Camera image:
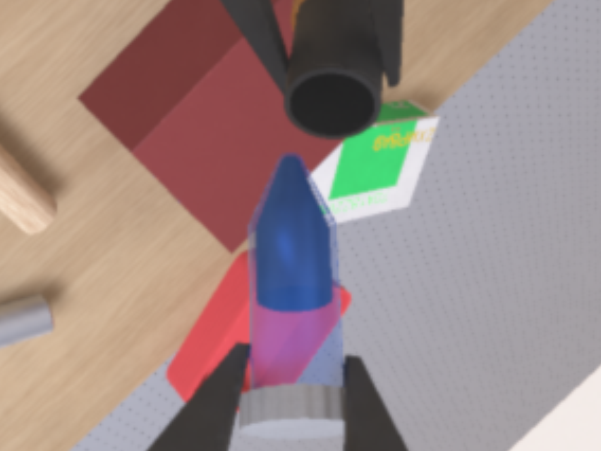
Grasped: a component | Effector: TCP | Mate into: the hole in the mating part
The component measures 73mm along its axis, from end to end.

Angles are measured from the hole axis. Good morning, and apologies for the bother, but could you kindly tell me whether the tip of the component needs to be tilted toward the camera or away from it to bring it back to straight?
Away

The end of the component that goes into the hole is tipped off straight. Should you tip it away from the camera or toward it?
away

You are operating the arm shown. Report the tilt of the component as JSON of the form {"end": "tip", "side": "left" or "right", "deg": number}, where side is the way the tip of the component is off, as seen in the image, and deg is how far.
{"end": "tip", "side": "left", "deg": 8}

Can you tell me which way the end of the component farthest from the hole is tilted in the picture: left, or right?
Right

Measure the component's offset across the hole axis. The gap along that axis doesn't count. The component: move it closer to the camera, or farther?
Farther

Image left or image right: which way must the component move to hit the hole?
Image right

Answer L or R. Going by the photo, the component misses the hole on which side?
L

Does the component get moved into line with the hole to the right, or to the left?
right
